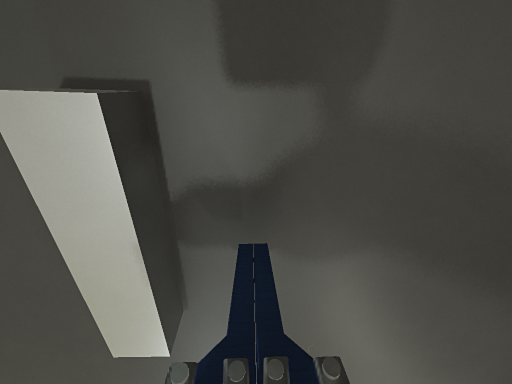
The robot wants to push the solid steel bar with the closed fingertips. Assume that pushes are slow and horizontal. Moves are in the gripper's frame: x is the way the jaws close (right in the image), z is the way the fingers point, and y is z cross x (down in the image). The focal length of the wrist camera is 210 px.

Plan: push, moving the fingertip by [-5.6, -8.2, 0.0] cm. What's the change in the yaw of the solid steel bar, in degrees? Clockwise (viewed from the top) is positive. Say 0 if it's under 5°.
-11

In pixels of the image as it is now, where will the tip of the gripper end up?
[85, 82]

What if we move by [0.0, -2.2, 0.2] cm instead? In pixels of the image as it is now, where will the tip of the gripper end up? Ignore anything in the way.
[252, 221]

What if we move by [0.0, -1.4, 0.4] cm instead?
[252, 231]

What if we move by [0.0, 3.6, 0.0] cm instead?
[254, 303]
